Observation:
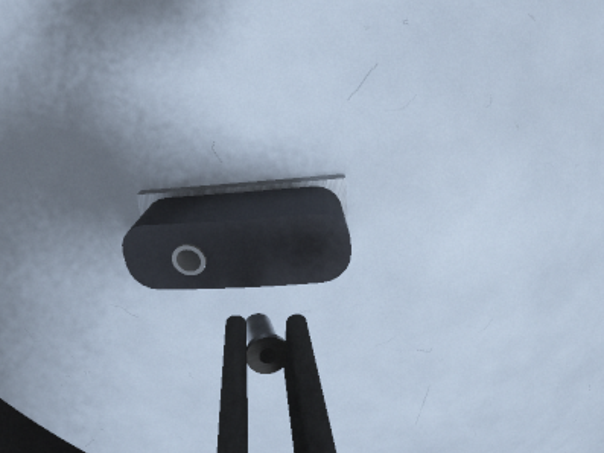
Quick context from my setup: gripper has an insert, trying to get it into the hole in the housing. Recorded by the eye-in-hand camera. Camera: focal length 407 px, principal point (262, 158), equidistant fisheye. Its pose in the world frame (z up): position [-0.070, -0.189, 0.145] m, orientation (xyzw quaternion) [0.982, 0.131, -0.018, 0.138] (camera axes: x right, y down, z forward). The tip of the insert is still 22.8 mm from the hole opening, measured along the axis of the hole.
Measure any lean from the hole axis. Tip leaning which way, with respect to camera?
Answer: Away from the camera.
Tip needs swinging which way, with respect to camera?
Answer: Toward the camera.
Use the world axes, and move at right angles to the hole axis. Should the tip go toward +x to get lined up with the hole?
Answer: no
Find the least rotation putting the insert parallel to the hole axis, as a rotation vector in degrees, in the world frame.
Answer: [16, -9, 0]
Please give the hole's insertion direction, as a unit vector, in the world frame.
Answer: [0.00, 0.00, -1.00]
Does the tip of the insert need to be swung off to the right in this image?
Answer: Yes.
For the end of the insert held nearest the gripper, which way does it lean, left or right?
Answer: right
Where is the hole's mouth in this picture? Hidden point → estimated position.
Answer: (188, 260)
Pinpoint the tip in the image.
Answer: (257, 325)
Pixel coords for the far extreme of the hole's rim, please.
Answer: (186, 270)
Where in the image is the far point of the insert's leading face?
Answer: (254, 338)
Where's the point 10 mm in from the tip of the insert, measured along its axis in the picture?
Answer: (263, 342)
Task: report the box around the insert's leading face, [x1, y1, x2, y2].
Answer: [243, 313, 271, 338]
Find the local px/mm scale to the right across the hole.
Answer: 3.0
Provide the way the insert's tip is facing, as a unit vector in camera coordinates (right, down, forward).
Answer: [-0.15, -0.03, 0.99]
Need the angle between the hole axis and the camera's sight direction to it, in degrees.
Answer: 33.1
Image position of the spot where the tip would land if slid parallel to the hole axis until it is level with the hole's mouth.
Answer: (263, 282)
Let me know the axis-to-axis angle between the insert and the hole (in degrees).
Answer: 18.6
